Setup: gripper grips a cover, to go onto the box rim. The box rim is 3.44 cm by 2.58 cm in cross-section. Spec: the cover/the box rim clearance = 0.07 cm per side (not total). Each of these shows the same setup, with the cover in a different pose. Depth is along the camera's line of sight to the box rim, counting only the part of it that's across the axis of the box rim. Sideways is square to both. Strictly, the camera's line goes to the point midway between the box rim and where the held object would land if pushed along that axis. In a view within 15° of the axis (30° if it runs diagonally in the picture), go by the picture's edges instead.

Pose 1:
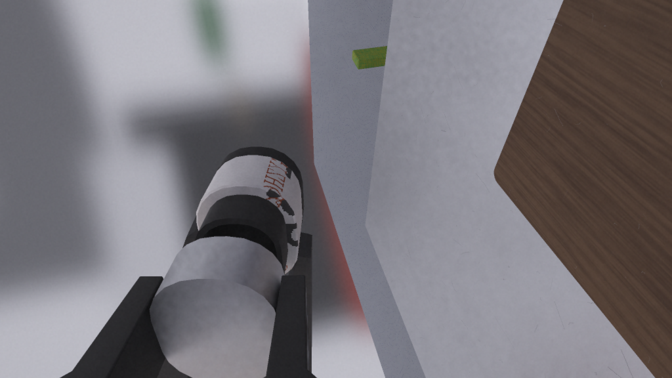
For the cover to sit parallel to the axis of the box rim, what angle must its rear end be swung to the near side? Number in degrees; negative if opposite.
0

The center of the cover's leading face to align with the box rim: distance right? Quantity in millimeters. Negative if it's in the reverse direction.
0.0

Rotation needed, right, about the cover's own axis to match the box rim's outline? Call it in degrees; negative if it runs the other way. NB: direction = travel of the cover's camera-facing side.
0

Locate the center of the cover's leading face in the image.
[232, 290]

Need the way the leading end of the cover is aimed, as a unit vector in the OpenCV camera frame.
[-0.01, -0.51, 0.86]

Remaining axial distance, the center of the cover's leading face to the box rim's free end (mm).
11.0 mm

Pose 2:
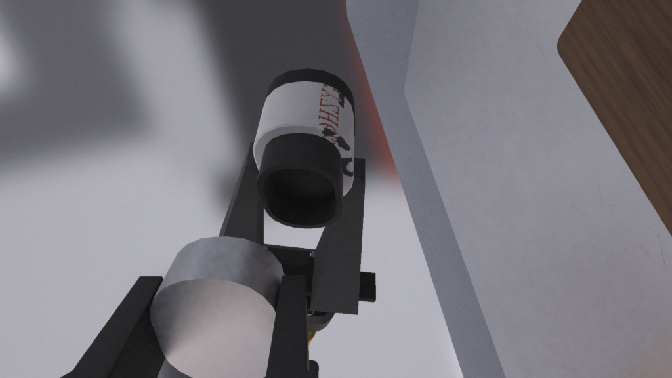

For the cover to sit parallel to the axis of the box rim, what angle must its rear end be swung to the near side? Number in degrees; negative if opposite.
-21

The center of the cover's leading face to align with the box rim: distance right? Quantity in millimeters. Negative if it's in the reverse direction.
15.1

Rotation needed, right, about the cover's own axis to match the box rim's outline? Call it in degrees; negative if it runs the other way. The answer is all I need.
-3

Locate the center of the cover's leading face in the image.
[232, 290]

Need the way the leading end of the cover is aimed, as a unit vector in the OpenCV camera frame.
[-0.01, -0.51, 0.86]

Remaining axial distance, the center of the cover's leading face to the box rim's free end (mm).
29.7 mm

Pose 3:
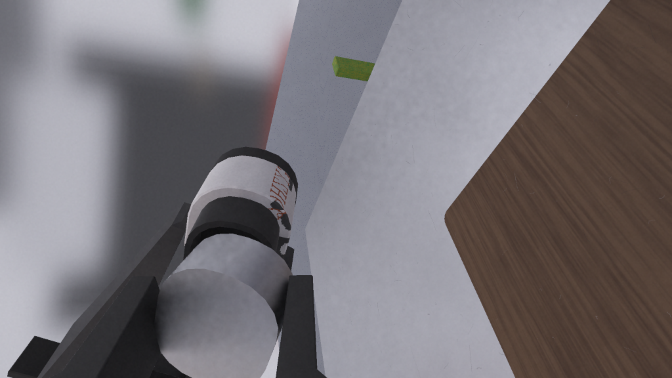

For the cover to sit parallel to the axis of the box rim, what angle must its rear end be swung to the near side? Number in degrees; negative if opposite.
-2

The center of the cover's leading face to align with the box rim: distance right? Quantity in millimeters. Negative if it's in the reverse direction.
-5.0

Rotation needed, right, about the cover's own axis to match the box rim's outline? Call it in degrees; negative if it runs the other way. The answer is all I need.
-2

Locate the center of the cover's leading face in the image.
[238, 292]

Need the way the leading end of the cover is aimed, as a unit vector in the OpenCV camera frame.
[0.17, -0.42, 0.89]

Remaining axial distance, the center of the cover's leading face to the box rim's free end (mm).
8.1 mm

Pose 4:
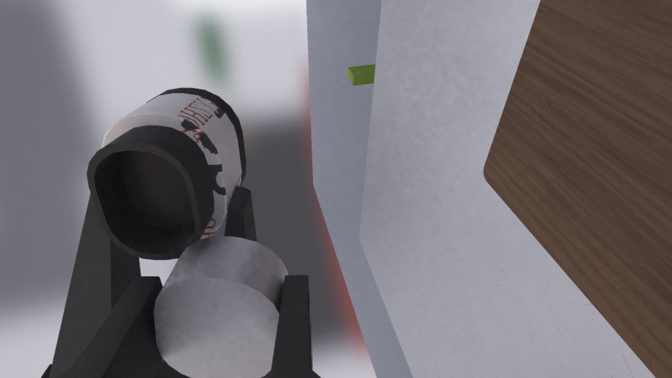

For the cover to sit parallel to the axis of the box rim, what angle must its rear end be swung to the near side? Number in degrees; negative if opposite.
3

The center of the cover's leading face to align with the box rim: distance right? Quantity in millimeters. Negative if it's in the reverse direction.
-30.2

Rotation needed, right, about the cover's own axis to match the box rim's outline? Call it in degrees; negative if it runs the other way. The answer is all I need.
-10

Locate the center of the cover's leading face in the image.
[233, 290]

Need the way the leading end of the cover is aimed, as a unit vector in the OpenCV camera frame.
[0.01, -0.50, 0.86]

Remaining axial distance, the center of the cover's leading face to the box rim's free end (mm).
2.1 mm

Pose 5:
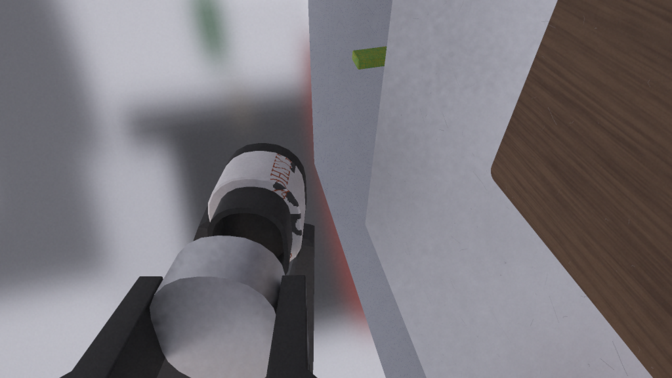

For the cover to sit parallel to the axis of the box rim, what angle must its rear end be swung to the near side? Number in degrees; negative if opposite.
-1

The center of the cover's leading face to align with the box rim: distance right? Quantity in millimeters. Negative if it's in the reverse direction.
1.3

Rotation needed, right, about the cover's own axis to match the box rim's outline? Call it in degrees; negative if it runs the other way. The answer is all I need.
0

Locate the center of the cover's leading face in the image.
[233, 290]

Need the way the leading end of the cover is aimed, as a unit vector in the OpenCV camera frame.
[0.01, -0.49, 0.87]

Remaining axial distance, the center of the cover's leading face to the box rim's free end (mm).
20.9 mm

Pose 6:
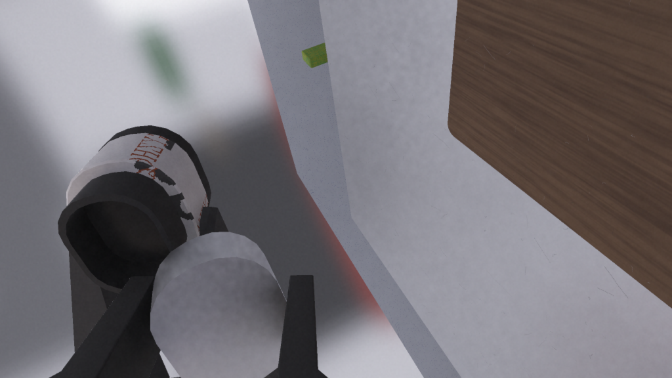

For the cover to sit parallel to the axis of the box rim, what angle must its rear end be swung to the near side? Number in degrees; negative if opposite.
-15

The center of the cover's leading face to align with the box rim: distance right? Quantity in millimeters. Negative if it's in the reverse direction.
-29.1

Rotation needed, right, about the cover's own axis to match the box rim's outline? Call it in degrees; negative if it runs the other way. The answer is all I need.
5

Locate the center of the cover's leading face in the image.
[222, 294]

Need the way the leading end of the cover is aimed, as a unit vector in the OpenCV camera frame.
[-0.37, -0.29, 0.88]

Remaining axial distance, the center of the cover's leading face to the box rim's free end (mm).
8.6 mm

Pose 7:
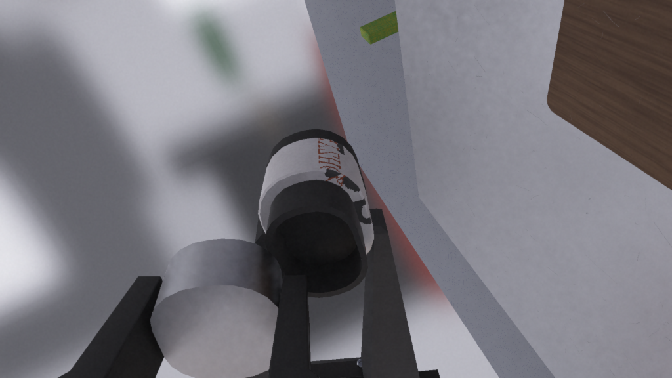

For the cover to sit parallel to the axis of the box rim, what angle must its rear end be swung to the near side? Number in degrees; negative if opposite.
2

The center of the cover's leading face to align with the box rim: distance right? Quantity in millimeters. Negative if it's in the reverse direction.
23.5

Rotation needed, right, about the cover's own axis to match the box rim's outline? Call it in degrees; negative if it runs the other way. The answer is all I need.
-16

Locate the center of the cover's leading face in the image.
[228, 289]

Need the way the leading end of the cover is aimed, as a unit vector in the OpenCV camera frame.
[-0.12, -0.57, 0.81]

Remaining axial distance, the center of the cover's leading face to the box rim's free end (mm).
4.2 mm
